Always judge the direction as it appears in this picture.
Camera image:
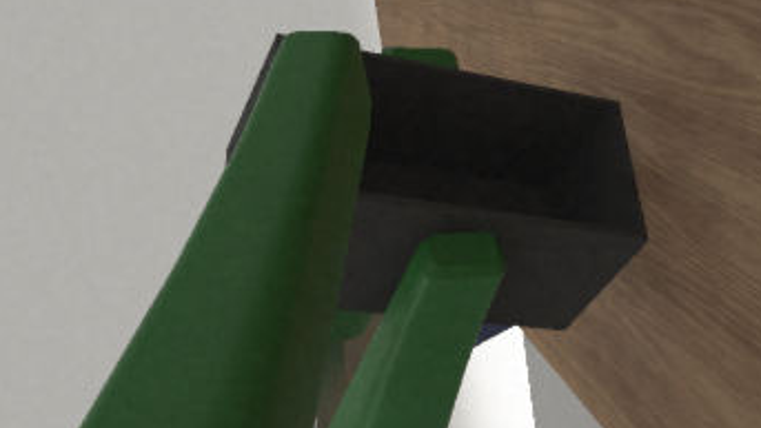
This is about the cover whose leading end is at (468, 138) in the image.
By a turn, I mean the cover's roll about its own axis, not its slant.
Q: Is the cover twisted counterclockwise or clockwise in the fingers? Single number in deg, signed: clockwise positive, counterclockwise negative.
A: 6
